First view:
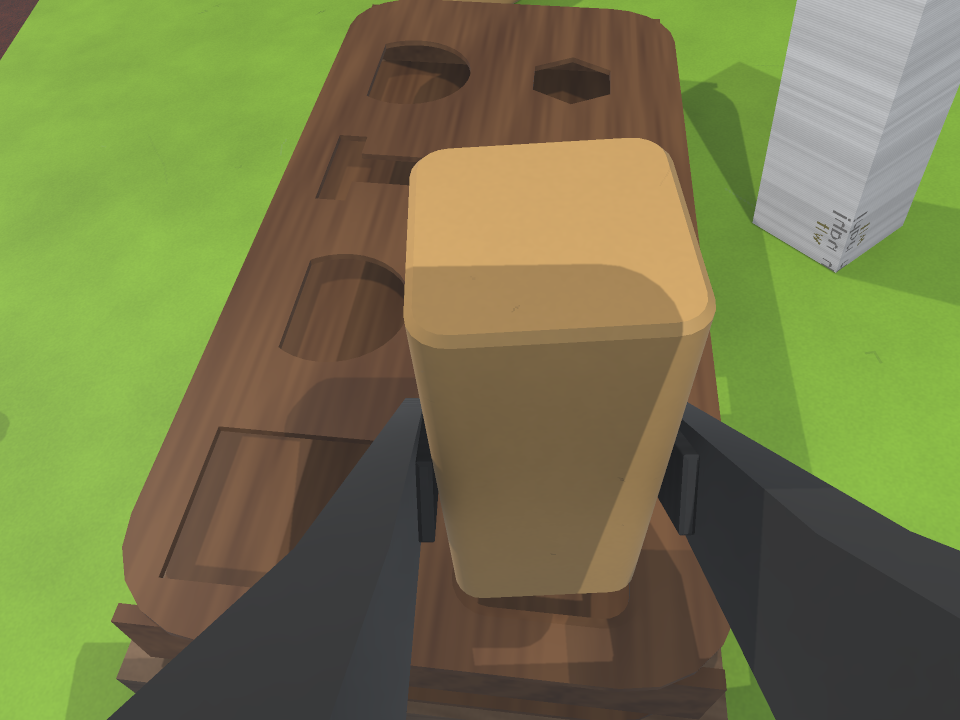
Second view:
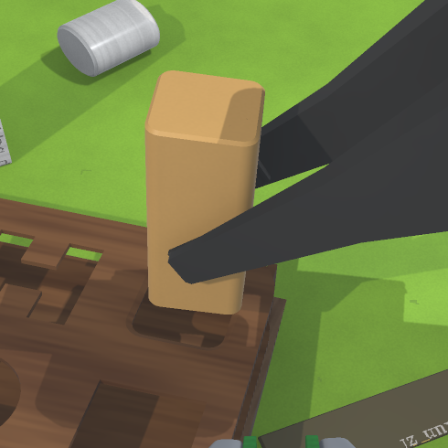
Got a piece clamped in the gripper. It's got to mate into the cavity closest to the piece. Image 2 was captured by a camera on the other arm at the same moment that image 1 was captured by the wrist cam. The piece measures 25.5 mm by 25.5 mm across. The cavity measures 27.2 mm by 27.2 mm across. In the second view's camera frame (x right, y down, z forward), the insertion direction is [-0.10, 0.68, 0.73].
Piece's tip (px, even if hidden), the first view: (539,513)
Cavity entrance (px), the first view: (548,531)
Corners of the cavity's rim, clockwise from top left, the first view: (478,456), (627,469), (631,620), (459,601)
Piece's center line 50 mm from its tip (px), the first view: (547,284)
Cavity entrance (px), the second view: (186,306)
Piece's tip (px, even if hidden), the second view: (199,279)
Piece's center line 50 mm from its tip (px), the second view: (205,131)
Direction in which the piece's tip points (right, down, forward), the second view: [-0.12, 0.64, 0.76]
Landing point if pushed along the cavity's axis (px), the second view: (198,315)
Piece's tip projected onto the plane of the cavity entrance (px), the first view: (533,553)
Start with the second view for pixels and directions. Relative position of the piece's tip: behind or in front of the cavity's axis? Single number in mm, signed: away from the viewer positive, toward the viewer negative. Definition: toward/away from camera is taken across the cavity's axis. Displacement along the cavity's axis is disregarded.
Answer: -3.4
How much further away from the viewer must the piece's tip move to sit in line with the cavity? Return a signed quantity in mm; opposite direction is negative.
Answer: +3.4
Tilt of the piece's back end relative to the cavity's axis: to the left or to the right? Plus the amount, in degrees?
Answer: Right, 1°
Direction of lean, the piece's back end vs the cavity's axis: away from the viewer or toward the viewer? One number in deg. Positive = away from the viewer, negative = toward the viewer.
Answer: -3
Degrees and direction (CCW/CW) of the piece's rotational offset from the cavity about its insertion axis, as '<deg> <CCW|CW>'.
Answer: 8 CCW
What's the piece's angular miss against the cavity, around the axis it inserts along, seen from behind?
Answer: 8 degrees counterclockwise
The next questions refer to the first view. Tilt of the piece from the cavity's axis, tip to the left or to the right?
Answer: Right
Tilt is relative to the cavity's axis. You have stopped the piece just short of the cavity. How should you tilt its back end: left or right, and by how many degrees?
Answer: Right, 3°
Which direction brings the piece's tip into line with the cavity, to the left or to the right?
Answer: Right
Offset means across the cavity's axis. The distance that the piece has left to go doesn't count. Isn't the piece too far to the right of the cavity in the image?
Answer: No
